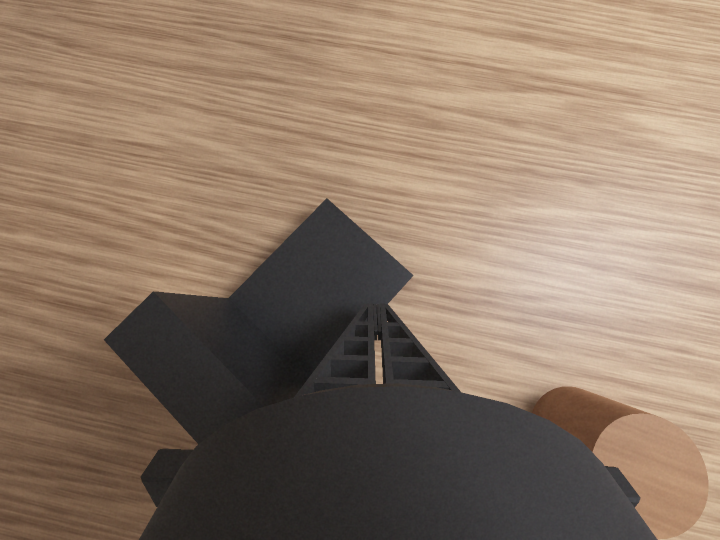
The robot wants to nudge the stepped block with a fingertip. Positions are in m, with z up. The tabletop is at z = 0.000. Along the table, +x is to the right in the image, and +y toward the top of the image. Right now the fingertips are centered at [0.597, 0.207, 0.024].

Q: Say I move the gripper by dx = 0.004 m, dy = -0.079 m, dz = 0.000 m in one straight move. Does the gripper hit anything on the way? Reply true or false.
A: false

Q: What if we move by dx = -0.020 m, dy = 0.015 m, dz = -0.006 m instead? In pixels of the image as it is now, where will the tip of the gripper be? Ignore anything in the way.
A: [329, 272]

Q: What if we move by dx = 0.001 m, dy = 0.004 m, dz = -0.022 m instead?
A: [375, 300]
